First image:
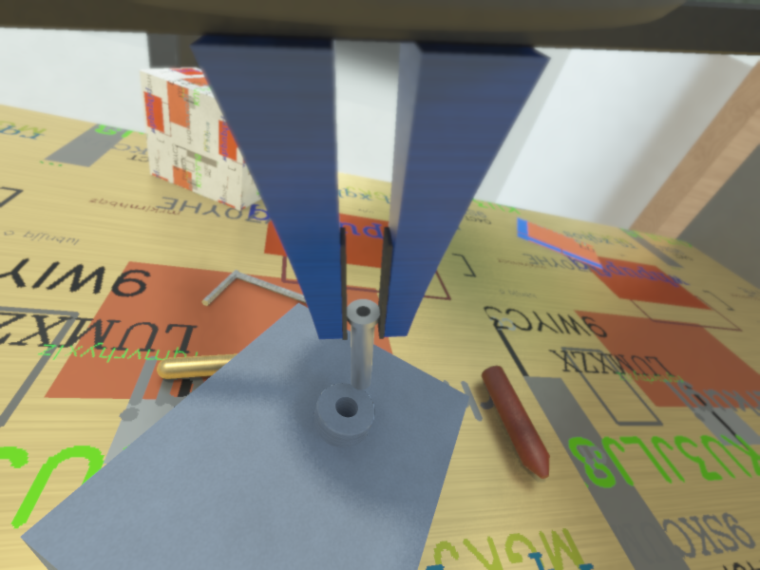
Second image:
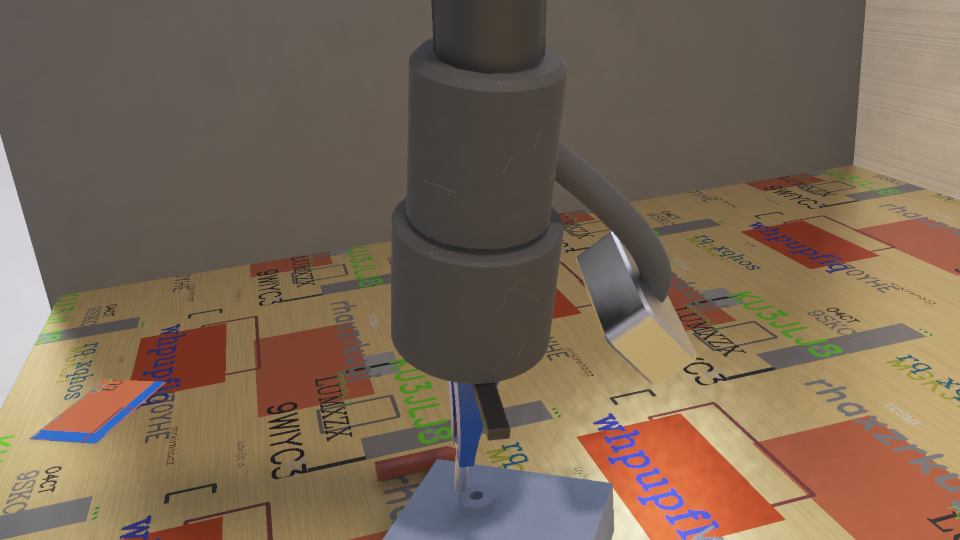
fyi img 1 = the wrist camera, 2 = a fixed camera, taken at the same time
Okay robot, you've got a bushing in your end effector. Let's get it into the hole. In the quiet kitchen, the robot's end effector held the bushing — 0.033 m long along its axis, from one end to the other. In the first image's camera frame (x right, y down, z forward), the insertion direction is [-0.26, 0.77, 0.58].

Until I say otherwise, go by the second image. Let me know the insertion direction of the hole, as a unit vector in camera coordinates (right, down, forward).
[0.08, 0.93, 0.36]
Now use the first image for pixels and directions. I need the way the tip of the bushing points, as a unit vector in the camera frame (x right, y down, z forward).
[-0.04, 0.72, 0.69]
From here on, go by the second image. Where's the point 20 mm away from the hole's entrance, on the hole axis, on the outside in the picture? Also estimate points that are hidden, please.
[473, 462]
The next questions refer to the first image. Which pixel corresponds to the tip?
[360, 381]
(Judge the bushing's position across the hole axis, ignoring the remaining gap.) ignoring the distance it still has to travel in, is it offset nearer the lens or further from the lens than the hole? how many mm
further from the lens, 8.4 mm
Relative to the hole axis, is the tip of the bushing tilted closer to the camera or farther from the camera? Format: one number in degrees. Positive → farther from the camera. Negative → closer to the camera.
9.9
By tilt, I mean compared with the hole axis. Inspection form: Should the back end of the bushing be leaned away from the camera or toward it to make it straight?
The back end should be leaned 9.9° away from the camera.
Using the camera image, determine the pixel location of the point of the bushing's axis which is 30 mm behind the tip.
[363, 319]
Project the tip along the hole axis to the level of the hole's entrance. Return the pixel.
[358, 387]
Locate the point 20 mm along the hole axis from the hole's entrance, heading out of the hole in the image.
[362, 364]
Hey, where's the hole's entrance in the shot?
[346, 406]
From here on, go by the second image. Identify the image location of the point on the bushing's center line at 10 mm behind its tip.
[461, 473]
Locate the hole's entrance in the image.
[476, 495]
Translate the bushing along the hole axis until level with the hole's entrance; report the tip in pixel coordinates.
[460, 493]
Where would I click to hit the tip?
[460, 487]
